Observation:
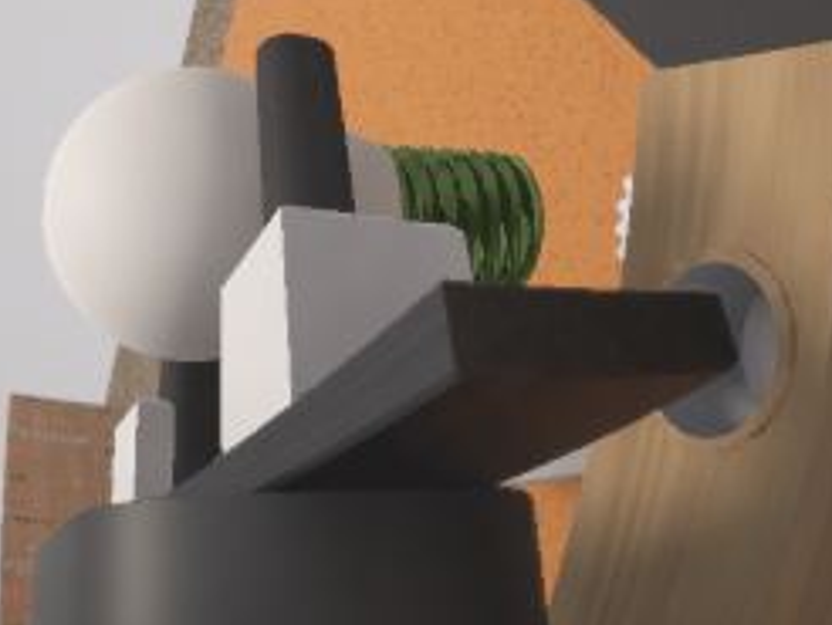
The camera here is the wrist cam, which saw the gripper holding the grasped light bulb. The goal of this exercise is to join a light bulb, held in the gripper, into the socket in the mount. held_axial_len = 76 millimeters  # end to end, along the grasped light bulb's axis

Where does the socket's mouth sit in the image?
(708, 350)

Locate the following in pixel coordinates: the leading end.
(505, 226)

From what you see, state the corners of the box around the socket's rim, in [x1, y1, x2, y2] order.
[647, 262, 777, 438]

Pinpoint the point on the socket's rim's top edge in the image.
(715, 262)

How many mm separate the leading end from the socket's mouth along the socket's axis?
20 mm

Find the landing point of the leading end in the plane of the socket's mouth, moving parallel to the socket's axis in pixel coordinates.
(590, 234)

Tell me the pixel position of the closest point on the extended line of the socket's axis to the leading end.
(618, 354)

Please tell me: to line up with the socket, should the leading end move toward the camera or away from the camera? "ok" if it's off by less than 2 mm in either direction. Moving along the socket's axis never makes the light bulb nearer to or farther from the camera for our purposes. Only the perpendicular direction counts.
Toward

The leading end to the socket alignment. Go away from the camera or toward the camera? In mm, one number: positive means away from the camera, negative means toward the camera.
-31

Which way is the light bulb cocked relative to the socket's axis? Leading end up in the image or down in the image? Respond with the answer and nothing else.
Up

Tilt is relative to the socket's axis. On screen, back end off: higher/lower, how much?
Lower, 4°

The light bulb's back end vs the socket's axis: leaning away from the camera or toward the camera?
Away

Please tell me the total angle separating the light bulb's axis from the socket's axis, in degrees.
5
